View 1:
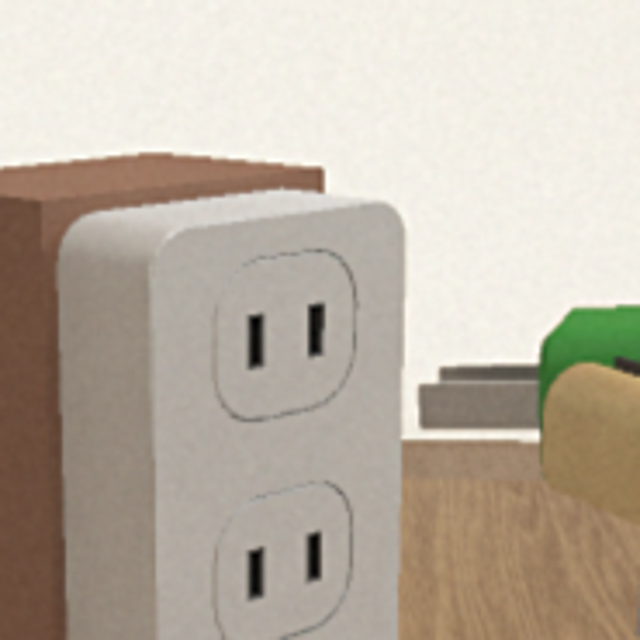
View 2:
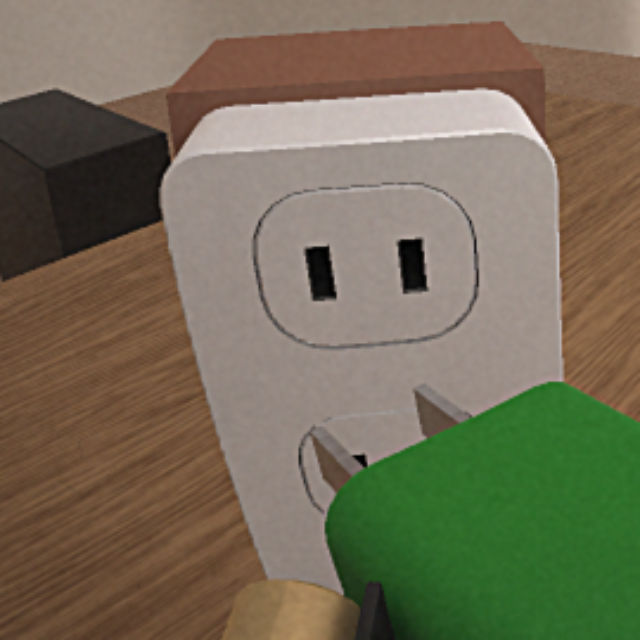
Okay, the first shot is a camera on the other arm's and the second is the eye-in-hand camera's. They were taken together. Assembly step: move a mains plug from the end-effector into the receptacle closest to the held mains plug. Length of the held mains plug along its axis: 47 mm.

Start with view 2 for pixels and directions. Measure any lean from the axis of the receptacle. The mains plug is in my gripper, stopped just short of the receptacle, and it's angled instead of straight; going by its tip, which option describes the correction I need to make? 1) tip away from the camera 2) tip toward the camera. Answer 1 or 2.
2
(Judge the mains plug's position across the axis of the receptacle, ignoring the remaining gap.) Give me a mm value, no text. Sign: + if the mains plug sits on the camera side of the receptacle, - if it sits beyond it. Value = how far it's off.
-4.7
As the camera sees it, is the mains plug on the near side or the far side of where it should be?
the far side
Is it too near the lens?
No
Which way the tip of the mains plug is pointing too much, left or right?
It points too much to the left.
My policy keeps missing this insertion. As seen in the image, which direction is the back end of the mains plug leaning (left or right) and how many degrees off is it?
Right, 27 degrees
